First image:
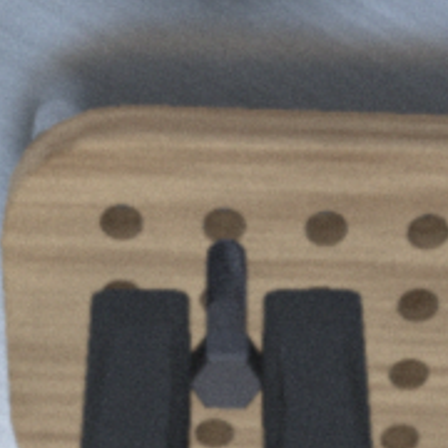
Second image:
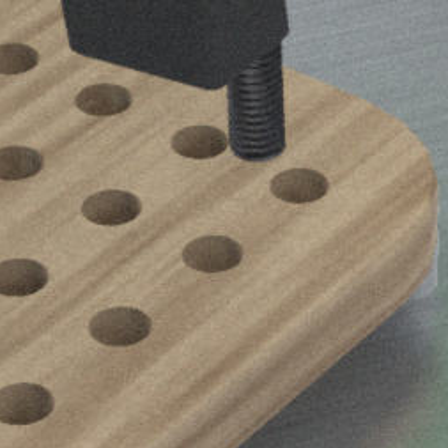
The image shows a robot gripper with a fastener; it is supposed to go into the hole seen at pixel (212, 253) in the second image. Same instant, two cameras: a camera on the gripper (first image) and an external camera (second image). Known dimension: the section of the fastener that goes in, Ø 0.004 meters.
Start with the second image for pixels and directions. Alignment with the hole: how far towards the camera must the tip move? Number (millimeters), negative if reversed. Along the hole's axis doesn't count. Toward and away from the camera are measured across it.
-3.1
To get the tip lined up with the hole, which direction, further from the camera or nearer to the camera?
further
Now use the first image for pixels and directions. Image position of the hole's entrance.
[224, 225]
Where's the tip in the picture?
[226, 254]
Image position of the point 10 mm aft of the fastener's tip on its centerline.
[226, 318]
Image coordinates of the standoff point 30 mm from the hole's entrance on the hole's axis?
[223, 419]
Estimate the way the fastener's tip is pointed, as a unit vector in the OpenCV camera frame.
[0.00, -0.65, 0.76]
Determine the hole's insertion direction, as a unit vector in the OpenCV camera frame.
[0.00, -0.65, 0.76]
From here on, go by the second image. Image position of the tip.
[257, 147]
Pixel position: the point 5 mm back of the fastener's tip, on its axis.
[254, 86]
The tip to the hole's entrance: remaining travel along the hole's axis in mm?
11.4 mm
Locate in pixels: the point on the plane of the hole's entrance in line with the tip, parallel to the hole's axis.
[263, 277]
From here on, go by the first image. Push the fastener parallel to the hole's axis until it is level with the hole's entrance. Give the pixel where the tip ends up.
[226, 187]
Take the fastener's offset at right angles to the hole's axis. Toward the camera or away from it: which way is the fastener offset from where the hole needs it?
Toward
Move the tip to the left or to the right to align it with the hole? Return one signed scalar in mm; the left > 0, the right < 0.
0.2
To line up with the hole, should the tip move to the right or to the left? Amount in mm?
0.2 mm left
